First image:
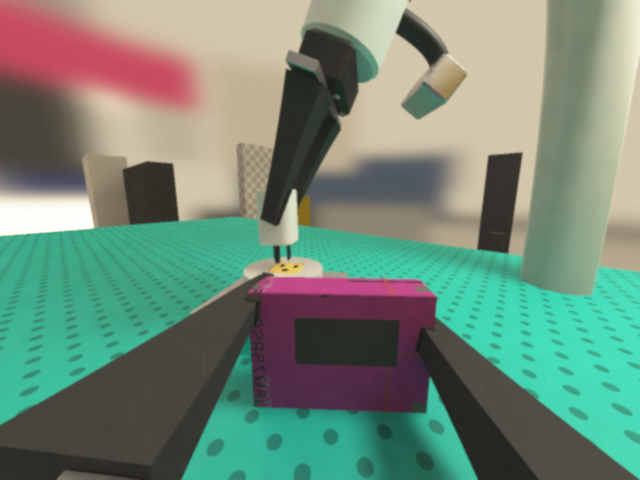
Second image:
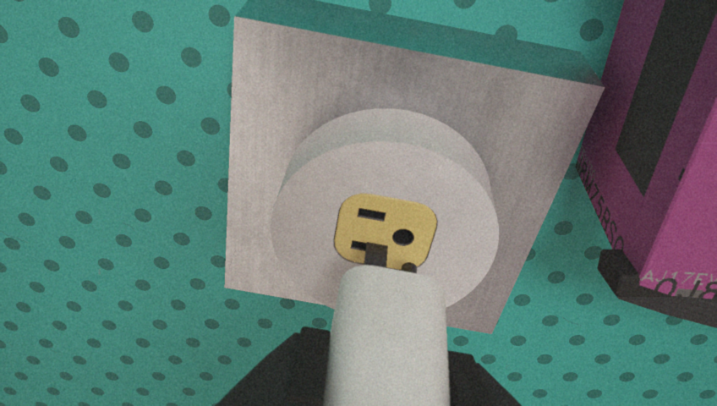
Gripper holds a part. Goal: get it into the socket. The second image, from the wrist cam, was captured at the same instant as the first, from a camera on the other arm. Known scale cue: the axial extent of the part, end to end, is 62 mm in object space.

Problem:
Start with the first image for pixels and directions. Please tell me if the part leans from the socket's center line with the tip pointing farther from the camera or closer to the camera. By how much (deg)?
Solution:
Closer, 1°
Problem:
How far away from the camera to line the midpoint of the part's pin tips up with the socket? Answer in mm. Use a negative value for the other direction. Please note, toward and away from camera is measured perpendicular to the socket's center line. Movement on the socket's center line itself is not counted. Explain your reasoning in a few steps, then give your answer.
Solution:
The first image: tip at (280, 260), socket at (287, 267)
The second image: tip at (389, 263), socket at (384, 234)
Let g be the gap along the axis, d the offset away from the first image's camera, and s the offset to the right in the first image
s ≈ -5.8 mm
In the first image it looks 6.4 mm out along the axis: 0.95 g + 0.32 d = 6.4
In the second image it looks 2.2 mm across the axis (right is positive): -0.98 d - 0.22 s = 2.2
Solving: g = 7.1 mm, d = -0.9 mm
Final answer: 0.9
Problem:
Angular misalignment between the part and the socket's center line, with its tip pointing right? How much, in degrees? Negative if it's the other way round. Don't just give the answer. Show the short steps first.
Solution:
Tip at (280, 260)
30 mm back along its center line: (278, 227)
If it were straight, that would be at (279, 227)
The difference has a component of 0.8 px left
At about 1.17 px/mm, that's 0.8 / 1.17 = 0.7 mm
Its tail end leans asin(0.7 / 30) = 1° that way, so its tip points right
Final answer: 1
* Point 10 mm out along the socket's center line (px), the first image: (286, 257)
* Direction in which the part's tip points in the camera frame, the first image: [0.02, 0.99, 0.15]
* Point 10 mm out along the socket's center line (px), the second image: (383, 255)
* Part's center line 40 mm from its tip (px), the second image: (382, 375)
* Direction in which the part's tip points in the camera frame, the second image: [0.09, -0.60, 0.80]
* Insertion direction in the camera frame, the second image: [0.08, -0.58, 0.81]
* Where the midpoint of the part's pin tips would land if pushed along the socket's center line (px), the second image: (390, 248)
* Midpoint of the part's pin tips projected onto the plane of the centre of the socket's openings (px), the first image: (280, 268)
